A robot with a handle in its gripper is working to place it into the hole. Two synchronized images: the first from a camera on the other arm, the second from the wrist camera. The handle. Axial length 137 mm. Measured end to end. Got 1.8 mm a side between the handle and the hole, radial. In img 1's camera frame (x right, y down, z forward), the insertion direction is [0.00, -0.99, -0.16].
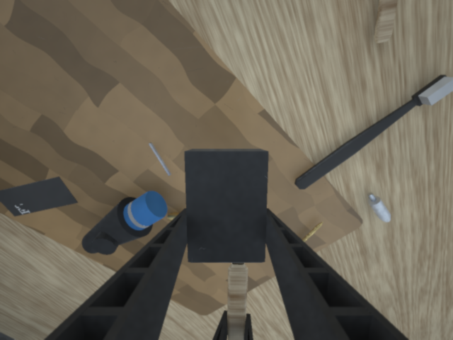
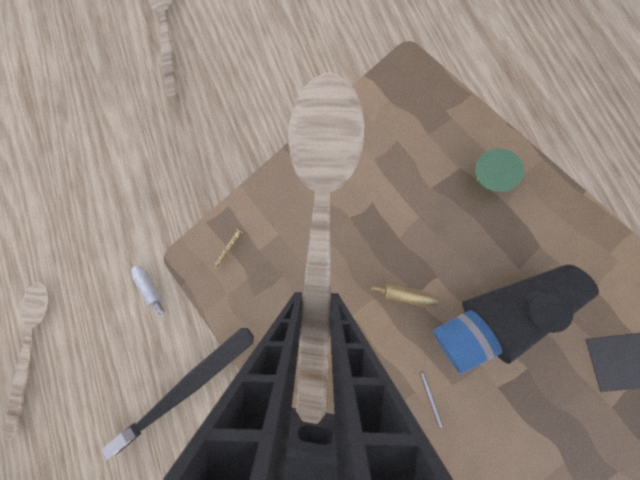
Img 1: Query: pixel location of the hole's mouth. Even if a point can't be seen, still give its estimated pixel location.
(234, 254)
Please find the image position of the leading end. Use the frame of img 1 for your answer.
(238, 263)
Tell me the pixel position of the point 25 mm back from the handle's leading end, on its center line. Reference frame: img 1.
(237, 297)
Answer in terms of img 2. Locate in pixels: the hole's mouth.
(315, 434)
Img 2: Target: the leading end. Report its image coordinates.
(310, 420)
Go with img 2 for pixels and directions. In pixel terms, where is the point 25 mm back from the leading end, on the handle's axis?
(313, 365)
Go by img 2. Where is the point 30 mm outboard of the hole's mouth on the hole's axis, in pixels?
(317, 372)
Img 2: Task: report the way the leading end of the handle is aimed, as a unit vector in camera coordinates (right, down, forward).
[-0.05, 0.99, 0.15]
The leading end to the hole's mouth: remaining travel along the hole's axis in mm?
6.2 mm
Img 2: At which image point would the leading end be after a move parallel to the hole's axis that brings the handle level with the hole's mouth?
(309, 432)
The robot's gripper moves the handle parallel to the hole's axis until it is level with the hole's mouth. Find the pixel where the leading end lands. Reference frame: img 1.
(238, 253)
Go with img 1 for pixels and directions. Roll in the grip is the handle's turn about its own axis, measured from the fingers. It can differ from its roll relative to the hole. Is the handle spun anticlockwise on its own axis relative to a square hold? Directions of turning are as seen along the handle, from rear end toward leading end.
no
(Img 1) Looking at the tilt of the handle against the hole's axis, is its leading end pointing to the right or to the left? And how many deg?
0.8° right
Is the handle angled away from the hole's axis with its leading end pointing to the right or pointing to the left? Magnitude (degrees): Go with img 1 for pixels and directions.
0.8° right
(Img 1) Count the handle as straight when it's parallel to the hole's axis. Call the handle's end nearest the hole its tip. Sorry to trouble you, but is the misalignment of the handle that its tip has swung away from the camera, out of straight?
No
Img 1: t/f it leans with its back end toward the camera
false
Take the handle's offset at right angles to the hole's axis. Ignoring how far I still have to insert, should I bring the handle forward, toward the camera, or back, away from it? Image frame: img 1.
I should bring it forward.
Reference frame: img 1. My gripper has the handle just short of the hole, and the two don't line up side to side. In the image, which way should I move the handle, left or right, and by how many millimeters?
Left, 2.5 mm
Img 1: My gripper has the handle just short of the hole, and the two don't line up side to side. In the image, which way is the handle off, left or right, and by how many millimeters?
Right, 2.5 mm
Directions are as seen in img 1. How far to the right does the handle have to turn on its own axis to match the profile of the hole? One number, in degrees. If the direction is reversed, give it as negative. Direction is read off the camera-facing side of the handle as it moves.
-0.2
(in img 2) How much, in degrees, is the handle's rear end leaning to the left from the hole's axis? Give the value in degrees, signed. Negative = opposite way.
-1.2
